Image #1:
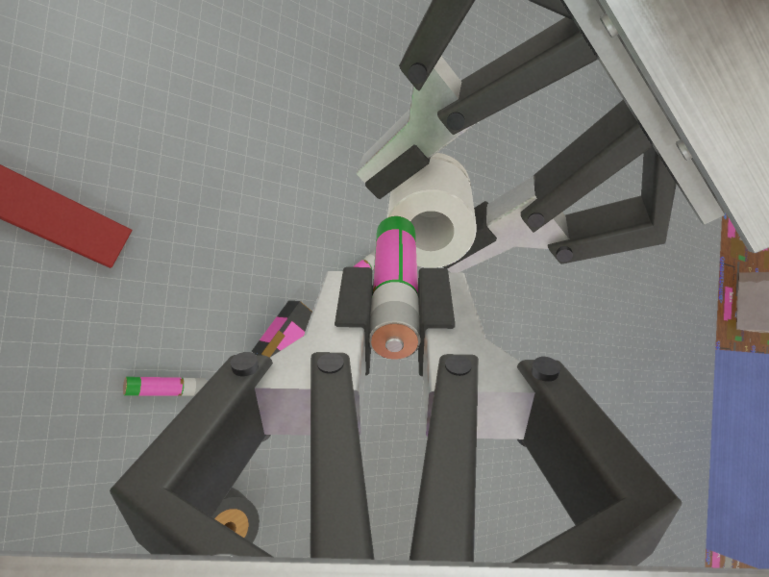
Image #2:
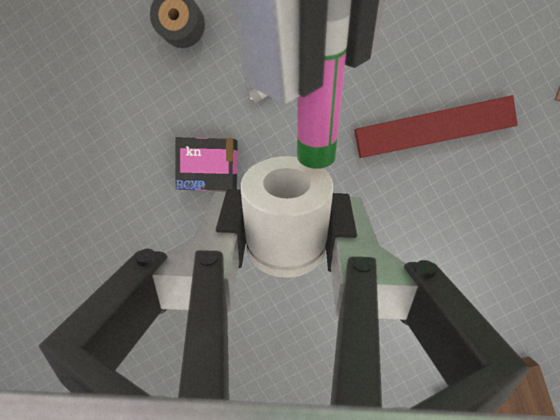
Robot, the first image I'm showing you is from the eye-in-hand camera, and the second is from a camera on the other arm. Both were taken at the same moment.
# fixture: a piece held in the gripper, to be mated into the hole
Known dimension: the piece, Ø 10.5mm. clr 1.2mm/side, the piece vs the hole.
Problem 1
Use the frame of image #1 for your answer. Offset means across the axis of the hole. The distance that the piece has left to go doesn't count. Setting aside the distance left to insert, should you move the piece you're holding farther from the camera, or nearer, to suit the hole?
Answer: Farther
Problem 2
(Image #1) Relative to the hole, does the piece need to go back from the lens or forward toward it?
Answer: Back from the lens, 1.8 mm.
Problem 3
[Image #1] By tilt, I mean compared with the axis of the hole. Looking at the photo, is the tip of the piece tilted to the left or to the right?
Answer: To the left.
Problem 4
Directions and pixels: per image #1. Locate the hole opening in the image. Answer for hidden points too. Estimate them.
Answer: (430, 231)
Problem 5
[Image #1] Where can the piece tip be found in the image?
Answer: (396, 232)
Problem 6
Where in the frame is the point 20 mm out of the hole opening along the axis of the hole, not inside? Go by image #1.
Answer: (430, 272)
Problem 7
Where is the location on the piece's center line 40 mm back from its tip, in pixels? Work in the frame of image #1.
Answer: (394, 329)
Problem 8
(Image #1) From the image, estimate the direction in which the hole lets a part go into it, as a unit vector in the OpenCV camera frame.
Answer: [0.07, -0.60, 0.80]
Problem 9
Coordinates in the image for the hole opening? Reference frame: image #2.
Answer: (286, 182)
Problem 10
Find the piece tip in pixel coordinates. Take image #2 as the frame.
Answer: (316, 157)
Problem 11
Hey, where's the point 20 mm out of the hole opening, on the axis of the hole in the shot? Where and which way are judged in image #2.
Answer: (287, 116)
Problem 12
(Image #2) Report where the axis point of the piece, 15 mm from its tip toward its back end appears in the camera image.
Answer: (318, 108)
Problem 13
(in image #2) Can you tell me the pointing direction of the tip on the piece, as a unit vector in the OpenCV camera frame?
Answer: [0.03, 0.69, 0.72]
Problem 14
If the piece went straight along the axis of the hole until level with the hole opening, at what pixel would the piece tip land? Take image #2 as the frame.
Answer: (315, 170)
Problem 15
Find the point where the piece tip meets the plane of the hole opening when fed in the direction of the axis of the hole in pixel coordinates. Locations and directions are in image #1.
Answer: (396, 224)
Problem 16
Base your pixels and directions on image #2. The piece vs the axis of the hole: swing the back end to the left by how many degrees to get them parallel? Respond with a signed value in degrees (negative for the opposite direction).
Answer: -1
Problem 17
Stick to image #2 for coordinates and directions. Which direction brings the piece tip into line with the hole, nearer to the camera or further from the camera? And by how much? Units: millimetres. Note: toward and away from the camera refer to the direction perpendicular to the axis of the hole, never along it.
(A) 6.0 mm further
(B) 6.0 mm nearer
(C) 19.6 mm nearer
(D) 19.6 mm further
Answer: B
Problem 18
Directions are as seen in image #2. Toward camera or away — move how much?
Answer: 6.0 mm toward the camera.
